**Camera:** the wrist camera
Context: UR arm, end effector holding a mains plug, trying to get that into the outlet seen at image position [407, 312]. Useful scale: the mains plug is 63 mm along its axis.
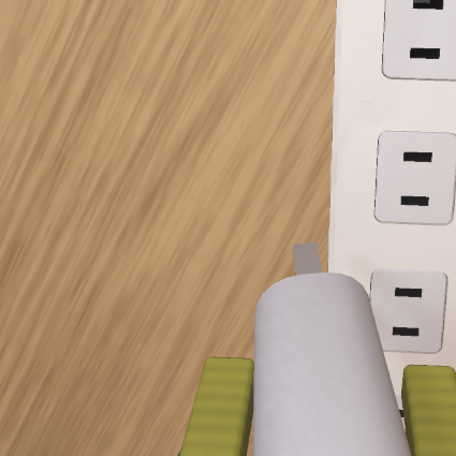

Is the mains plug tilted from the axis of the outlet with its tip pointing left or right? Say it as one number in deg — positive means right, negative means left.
-8

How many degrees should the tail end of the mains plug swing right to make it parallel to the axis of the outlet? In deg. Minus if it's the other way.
-8

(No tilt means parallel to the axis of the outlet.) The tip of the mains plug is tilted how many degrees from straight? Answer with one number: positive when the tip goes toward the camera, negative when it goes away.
+8°

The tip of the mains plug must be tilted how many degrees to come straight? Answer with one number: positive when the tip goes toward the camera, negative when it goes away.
-8°

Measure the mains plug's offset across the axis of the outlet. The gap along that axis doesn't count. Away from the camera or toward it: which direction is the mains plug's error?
Toward the camera.

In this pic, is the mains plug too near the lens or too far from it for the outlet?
Too near

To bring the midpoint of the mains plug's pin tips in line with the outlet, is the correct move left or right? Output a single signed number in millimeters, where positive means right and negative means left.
27

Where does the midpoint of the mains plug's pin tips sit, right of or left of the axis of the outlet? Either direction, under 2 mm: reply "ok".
Left
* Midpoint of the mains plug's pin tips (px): (304, 264)
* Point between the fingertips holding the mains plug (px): (328, 377)
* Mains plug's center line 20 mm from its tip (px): (313, 333)
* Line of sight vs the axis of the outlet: 41°
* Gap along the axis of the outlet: 9 mm
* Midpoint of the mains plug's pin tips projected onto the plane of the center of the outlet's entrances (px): (306, 243)
